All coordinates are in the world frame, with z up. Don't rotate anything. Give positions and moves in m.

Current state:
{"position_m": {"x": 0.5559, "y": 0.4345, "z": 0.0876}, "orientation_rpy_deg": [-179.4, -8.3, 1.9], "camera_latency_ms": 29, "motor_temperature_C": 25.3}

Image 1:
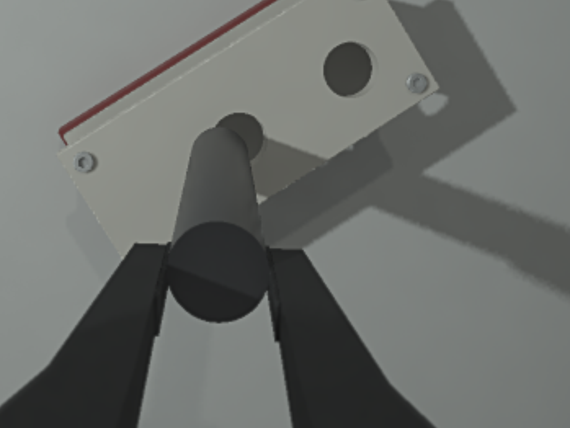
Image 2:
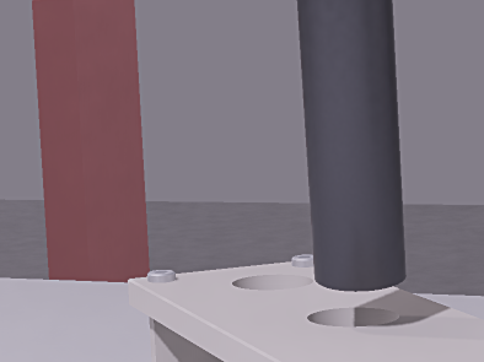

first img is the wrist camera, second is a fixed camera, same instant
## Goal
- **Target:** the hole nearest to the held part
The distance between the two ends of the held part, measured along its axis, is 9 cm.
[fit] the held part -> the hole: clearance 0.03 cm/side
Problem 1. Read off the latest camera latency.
29 ms

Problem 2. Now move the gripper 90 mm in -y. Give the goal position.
{"x": 0.5559, "y": 0.3445, "z": 0.0876}
